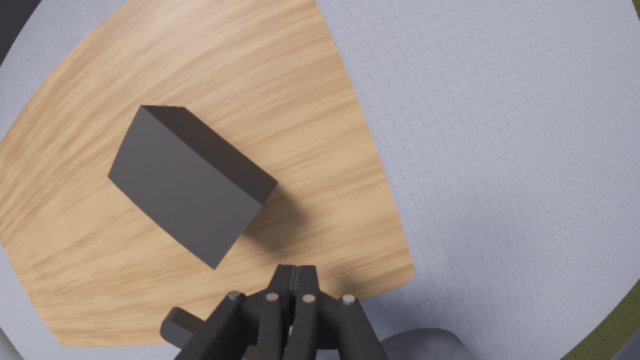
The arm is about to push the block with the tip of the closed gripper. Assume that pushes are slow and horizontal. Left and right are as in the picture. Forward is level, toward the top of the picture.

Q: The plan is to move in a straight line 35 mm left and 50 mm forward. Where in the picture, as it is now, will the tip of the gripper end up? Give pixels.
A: [218, 186]

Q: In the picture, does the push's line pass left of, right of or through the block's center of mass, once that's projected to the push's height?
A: Right of it

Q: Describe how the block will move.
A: It slides, and turns counterclockwise by about 25° (seen from above).

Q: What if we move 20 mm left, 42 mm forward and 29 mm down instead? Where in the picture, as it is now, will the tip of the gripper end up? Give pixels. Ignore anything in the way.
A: [262, 187]
